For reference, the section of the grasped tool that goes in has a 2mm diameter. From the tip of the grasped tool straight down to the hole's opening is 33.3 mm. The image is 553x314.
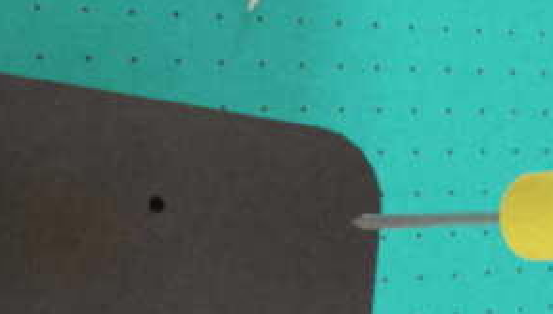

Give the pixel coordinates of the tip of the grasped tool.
x=353, y=222

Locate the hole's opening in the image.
x=157, y=204

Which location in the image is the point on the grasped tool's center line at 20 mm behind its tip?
x=439, y=219

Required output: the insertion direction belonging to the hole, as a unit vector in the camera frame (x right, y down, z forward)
[-0.57, -0.01, 0.82]

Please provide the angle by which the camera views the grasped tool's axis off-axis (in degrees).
34.1°

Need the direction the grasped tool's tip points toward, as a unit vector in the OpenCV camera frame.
[-0.63, 0.00, 0.78]

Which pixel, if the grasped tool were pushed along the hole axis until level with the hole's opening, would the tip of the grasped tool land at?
x=248, y=224

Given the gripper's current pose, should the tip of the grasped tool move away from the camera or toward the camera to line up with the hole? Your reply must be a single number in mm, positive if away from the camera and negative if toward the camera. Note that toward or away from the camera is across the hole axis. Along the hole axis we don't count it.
-15.3

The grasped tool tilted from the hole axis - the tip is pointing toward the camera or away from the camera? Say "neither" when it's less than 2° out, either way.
Toward

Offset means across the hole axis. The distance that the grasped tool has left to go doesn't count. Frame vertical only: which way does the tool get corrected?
Toward the top

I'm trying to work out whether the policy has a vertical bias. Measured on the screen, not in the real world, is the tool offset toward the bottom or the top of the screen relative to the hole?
Bottom
